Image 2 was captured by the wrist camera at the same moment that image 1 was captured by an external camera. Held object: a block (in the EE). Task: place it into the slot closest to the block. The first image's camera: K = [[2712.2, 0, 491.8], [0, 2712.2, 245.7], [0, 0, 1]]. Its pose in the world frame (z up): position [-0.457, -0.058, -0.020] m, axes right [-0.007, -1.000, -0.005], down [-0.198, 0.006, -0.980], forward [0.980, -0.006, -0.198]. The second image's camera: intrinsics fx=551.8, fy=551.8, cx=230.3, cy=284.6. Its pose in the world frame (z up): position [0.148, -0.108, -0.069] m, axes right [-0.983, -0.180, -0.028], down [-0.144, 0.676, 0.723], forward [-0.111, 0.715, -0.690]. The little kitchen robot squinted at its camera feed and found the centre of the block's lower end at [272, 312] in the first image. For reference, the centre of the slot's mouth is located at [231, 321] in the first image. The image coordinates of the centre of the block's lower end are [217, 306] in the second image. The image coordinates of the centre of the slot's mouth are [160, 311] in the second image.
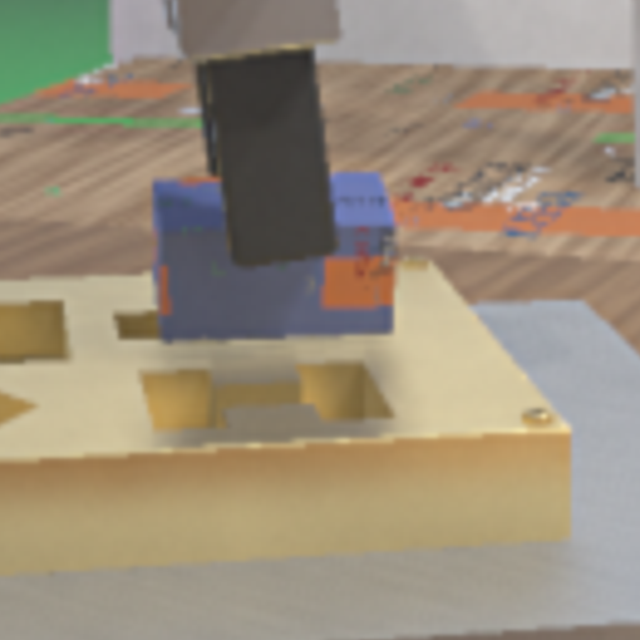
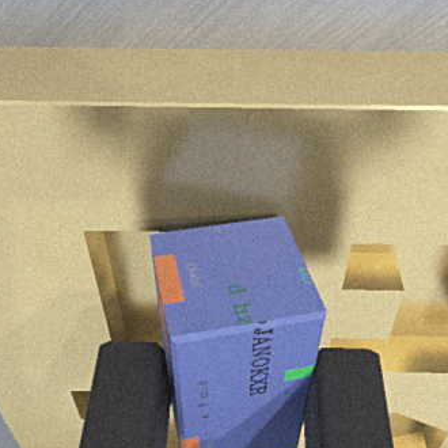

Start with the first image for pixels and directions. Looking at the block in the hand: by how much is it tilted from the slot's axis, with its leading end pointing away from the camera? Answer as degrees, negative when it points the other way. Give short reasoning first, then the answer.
If it were straight, the block would be seen about 77° from end-on
It's seen about 63° from end-on
Its tail end leans 77 - 63 = 14° closer to the camera, so its leading end points farther from the camera
Answer: 14
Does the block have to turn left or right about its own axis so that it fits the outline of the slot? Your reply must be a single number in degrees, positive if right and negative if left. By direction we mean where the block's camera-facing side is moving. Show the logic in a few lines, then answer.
Across its leading end, its midline runs from [161, 316] to [381, 307]
Matched to the slot, that would run from [161, 317] to [381, 307]
So it's rolled about 1° left
Answer: 1
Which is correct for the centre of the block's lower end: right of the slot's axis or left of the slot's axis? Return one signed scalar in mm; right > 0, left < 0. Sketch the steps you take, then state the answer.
Leading end at [272, 312], slot at [231, 321]
Gap along the axis ≈ 5.0 mm
Pushed straight in, it lands at [272, 333]
Its miss has a component of 40.5 px right
Scale that way ≈ 4.43 px/mm
Offset = 40.5 / 4.43 = 9.1 mm
Answer: 9.1
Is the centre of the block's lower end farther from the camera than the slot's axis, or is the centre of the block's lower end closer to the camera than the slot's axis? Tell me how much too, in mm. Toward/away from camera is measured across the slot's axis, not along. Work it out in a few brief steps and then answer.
The first image: leading end at [272, 312], slot at [231, 321]
The second image: leading end at [217, 306], slot at [160, 311]
Let g be the gap along the axis, d the offset away from the first image's camera, and s the offset to the right in the first image
s ≈ 9.2 mm
In the first image it looks 1.7 mm out along the axis: 0.97 g + 0.22 d = 1.7
In the second image it looks 12.9 mm across the axis (right is positive): -1.0 d - 0.09 s = 12.9
Solving: g = 4.9 mm, d = -13.7 mm
Answer: closer, 13.7 mm
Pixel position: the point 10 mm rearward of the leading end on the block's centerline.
[272, 272]
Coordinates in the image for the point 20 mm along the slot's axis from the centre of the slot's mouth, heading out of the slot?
[229, 235]
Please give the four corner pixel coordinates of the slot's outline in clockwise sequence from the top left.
[112, 312], [337, 302], [354, 329], [119, 341]
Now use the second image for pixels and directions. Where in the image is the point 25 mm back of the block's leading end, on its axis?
[242, 396]
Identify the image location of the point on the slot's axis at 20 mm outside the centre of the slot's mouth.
[150, 378]
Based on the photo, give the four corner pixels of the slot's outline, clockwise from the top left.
[83, 230], [215, 232], [219, 373], [118, 370]
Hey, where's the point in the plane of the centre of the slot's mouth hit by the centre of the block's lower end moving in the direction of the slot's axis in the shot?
[218, 291]
